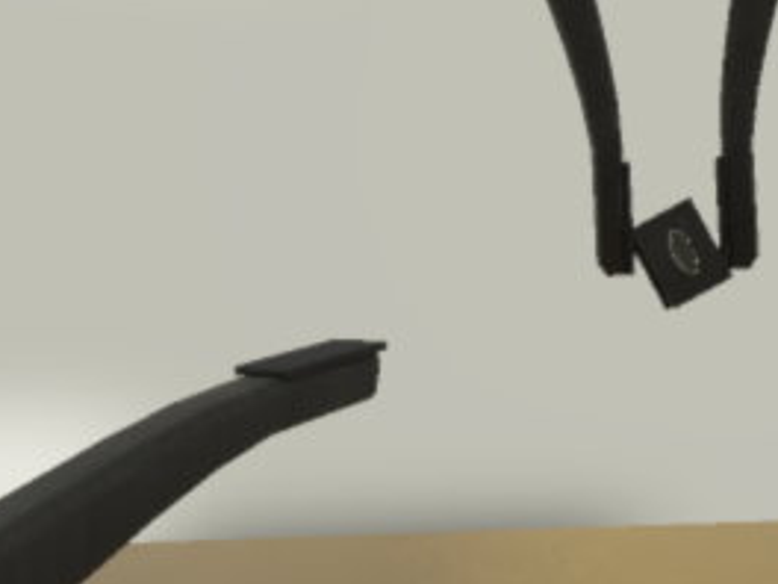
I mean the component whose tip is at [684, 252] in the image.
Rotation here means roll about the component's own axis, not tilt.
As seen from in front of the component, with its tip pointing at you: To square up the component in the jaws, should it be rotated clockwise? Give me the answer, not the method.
Yes
